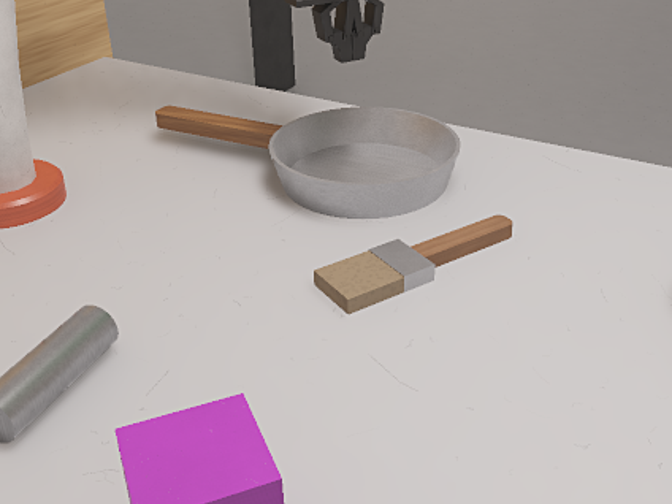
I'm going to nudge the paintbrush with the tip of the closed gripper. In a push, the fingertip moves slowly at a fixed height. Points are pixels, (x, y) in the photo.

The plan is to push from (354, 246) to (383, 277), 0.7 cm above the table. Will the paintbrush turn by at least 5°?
Yes.
